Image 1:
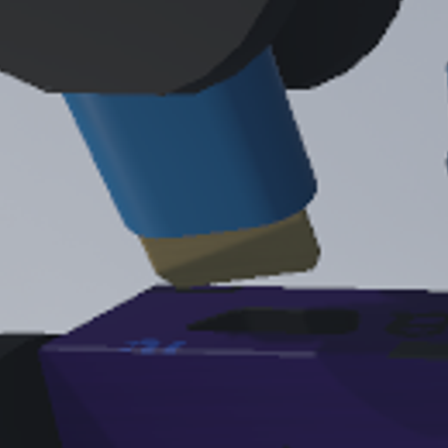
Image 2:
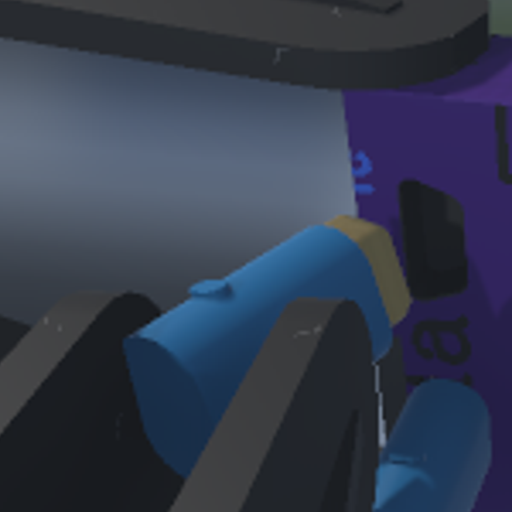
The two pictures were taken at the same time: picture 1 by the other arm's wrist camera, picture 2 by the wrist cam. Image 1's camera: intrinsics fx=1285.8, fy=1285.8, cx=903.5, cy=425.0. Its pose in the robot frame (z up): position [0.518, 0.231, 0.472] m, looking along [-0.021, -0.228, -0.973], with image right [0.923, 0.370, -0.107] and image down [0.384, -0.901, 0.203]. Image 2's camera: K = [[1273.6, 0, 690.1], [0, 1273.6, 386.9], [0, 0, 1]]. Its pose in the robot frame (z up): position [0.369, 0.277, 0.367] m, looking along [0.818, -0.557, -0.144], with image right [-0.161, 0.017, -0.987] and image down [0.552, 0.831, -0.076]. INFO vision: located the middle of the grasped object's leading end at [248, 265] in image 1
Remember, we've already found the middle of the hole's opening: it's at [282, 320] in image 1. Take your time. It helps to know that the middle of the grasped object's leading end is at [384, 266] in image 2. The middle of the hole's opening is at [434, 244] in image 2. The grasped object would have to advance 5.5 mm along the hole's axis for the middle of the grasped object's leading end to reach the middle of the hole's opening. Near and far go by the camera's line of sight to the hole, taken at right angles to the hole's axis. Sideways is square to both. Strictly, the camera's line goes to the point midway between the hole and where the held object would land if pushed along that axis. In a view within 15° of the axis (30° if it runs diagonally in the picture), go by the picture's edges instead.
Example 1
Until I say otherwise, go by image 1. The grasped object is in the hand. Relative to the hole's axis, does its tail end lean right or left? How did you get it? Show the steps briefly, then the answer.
Tip at [248, 265]
10 mm back along its center line: [201, 151]
If it were straight, that would be at [224, 134]
The difference has a component of 25.0 px left
At about 15.35 px/mm, that's 25.0 / 15.35 = 1.6 mm
Its tail end leans asin(1.6 / 10) = 9° that way, so its tip points right
Answer: Left
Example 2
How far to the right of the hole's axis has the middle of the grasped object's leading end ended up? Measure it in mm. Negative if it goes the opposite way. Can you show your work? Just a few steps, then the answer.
Tip at [248, 265], hole at [282, 320]
Gap along the axis ≈ 5.5 mm
Pushed straight in, it lands at [261, 332]
Its miss has a component of 23.4 px left
Scale that way ≈ 13.84 px/mm
Offset = 23.4 / 13.84 = 1.7 mm
Answer: -1.7
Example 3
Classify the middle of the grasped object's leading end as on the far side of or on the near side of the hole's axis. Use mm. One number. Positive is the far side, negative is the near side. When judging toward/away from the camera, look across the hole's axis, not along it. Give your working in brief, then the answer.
Image 1: tip at [248, 265], hole at [282, 320]
Image 2: tip at [384, 266], hole at [434, 244]
Let g be the gap along the axis, d the offset away from image 1's camera, and s the offset to the right in image 1
s ≈ -1.7 mm
In image 1 it looks 4.4 mm out along the axis: 0.96 g + 0.3 d = 4.4
In image 2 it looks 4.1 mm out along the axis: 0.56 g - 0.7 d + 0.45 s = 4.1
Solving: g = 5.4 mm, d = -2.6 mm
Answer: -2.6
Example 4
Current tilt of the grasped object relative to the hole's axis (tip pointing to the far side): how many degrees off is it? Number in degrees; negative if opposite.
17
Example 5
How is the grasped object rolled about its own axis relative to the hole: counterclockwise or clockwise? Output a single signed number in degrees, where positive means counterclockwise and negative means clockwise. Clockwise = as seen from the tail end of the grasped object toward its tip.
15
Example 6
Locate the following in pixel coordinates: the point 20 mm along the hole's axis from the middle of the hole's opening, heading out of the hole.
[237, 66]
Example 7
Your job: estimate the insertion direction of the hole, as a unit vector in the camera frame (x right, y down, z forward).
[-0.02, 0.92, 0.39]
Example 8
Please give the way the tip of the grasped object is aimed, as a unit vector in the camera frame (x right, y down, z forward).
[-0.01, 0.74, 0.67]
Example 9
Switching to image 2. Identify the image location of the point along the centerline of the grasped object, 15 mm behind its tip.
[274, 342]
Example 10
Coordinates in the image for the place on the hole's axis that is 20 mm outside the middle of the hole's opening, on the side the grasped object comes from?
[365, 359]
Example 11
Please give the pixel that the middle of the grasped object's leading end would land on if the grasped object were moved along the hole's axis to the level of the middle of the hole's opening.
[402, 238]
